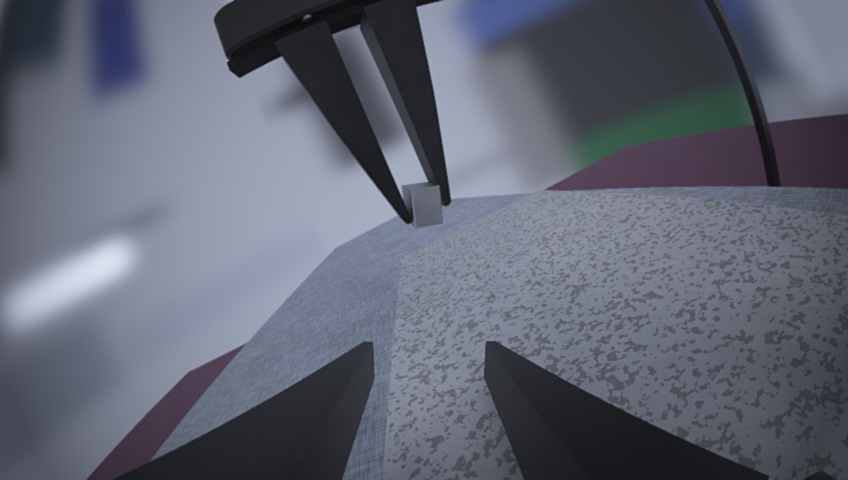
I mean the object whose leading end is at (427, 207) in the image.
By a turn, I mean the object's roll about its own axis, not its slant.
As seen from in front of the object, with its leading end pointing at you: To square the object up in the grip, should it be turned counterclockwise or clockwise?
counterclockwise
